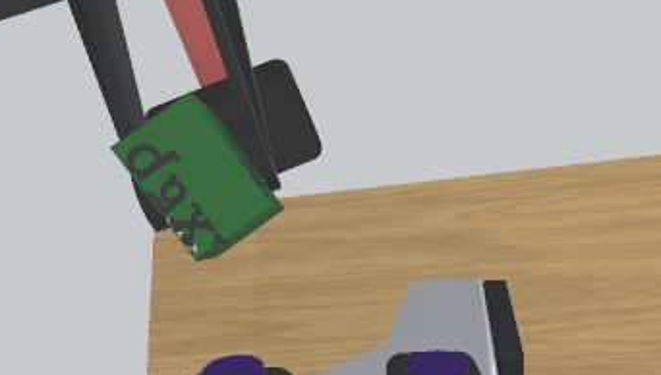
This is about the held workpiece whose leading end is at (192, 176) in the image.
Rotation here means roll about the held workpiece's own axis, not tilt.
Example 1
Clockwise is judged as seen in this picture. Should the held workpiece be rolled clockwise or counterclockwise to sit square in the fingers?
clockwise
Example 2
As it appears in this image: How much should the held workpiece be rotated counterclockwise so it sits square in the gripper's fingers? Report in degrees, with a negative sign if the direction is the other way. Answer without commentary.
-16
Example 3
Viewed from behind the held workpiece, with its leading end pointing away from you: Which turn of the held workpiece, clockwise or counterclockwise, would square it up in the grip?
counterclockwise
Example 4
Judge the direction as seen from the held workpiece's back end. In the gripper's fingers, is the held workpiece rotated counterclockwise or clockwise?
clockwise
